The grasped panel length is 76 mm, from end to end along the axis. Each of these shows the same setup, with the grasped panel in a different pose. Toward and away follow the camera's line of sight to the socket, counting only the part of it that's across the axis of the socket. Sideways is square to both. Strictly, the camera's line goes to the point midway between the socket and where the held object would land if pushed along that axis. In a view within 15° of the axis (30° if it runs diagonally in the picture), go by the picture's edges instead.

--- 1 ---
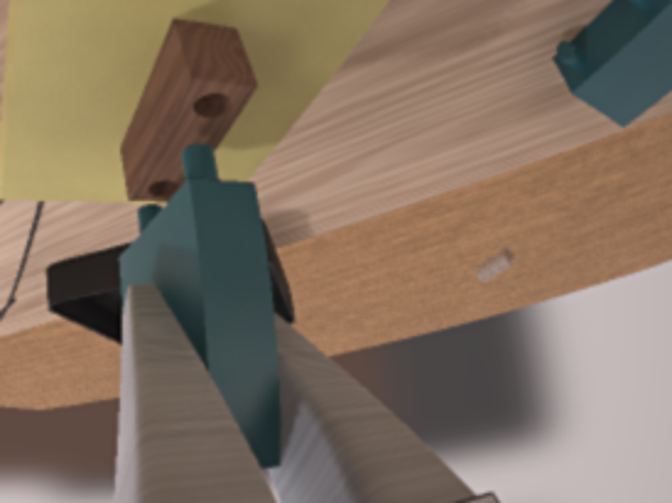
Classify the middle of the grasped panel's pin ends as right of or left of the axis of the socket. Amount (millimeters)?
5.6 mm left
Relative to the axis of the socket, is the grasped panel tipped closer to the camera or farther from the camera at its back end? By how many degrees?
6° farther
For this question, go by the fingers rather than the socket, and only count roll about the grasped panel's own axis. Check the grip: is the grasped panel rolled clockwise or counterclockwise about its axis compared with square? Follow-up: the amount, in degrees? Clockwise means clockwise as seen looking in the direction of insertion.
0°
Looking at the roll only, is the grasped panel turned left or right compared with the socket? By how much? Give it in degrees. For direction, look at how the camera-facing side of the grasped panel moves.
0°
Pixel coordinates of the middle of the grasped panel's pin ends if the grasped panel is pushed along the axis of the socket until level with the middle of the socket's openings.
(169, 173)

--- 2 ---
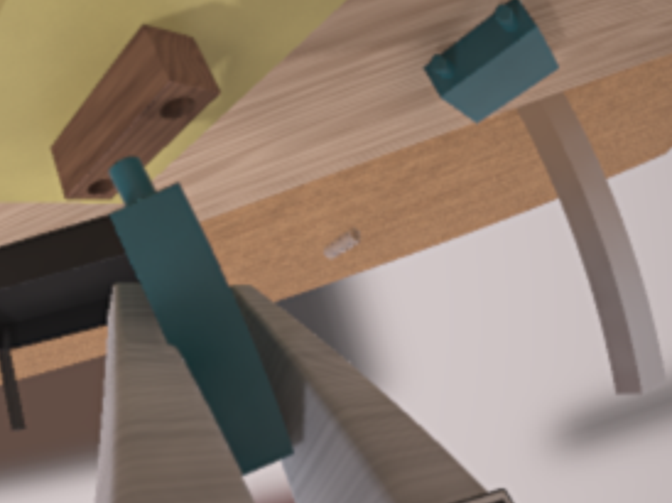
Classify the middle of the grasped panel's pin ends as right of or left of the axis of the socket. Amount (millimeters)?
5.2 mm left
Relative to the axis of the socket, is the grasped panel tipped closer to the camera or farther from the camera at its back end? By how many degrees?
7° farther
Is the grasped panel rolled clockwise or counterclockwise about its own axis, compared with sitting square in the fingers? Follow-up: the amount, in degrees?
22° counterclockwise
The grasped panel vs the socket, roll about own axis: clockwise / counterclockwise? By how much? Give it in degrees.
40° counterclockwise
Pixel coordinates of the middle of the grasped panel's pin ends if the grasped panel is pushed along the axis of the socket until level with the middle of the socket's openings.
(120, 160)

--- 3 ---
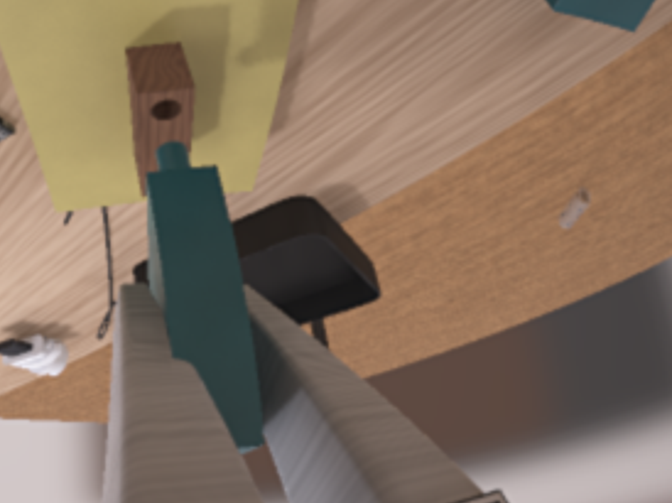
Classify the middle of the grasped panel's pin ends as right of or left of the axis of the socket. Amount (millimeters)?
1.3 mm left
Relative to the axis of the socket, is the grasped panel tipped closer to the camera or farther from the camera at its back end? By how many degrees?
1° farther
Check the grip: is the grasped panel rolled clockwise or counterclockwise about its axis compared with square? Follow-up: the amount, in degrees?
17° counterclockwise
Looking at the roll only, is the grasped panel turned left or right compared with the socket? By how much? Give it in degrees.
1° left
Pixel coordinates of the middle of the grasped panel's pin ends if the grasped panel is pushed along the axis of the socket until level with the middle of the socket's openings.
(156, 129)

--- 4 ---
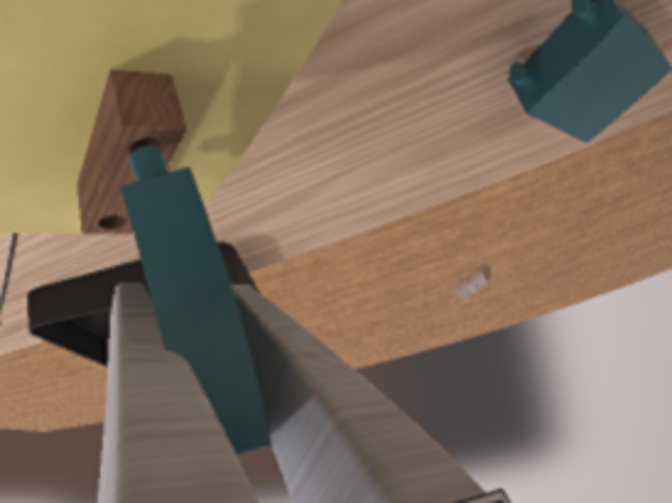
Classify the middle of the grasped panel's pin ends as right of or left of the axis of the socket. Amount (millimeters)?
7.2 mm right
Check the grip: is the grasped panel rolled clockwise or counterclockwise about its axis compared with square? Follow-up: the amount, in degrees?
23° counterclockwise
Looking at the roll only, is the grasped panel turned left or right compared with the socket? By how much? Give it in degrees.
23° left
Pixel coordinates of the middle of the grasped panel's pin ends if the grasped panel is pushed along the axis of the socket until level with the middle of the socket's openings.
(151, 184)

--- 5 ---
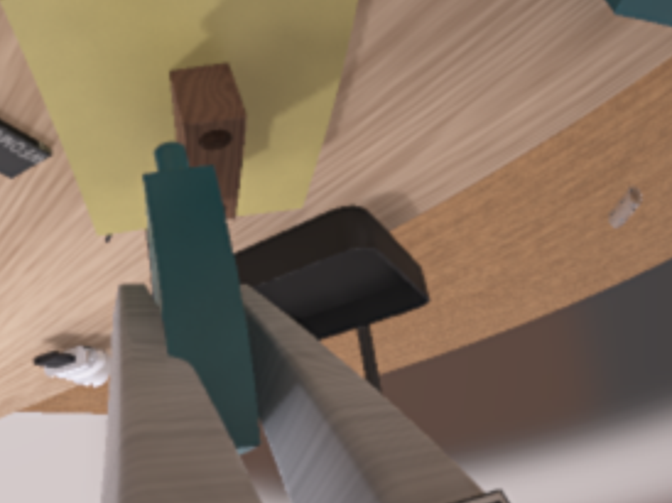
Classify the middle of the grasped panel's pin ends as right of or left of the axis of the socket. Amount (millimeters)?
13.8 mm left
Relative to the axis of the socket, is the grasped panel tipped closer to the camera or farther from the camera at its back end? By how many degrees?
0°
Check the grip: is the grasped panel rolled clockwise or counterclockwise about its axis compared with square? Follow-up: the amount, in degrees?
19° counterclockwise
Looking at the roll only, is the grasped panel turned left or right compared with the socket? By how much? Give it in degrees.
2° right
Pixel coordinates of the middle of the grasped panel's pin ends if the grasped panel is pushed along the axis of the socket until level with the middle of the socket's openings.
(167, 175)

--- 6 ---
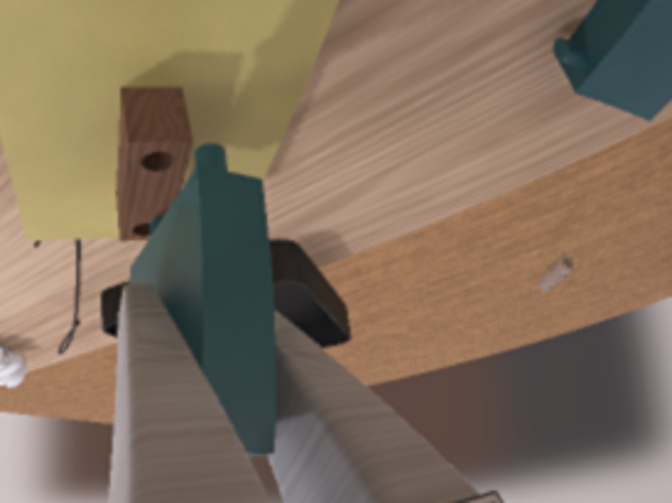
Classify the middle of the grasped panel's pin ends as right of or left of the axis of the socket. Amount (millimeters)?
10.4 mm right
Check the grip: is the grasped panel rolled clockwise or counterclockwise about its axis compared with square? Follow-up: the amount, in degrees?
0°
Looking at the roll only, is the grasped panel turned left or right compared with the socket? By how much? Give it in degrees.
11° right
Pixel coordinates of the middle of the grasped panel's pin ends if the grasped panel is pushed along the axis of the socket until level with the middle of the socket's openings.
(184, 184)

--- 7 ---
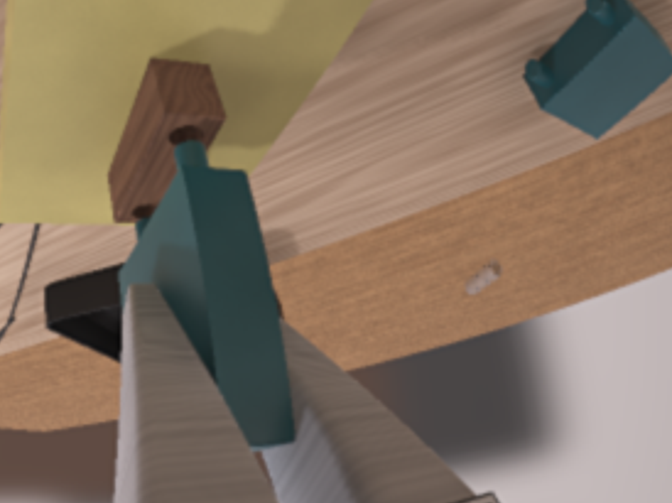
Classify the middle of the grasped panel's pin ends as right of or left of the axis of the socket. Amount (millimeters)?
0.0 mm
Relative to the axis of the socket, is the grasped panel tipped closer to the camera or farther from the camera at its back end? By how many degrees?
0°
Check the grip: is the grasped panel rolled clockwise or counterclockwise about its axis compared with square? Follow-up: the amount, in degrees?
0°
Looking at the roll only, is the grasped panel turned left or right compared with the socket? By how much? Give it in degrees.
0°
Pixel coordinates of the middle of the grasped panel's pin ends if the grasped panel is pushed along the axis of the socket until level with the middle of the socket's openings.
(164, 177)

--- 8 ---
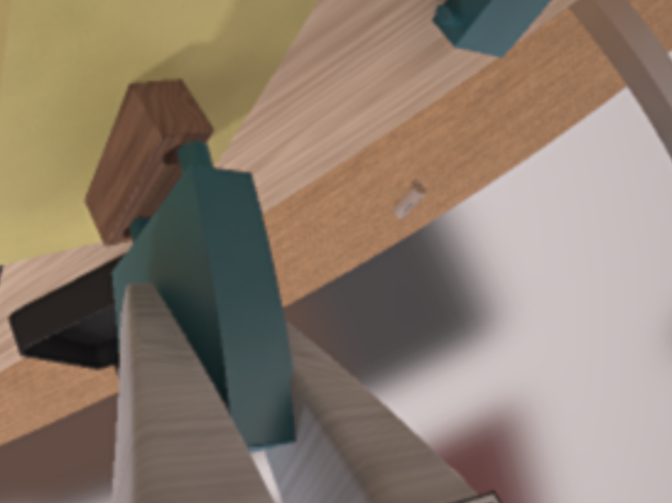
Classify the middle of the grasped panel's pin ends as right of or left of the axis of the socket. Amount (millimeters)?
3.8 mm right
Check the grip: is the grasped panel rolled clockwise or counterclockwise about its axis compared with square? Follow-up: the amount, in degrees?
4° clockwise
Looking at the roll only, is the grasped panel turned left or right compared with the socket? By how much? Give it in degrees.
1° right
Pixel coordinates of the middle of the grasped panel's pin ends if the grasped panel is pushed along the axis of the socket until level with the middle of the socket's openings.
(162, 182)
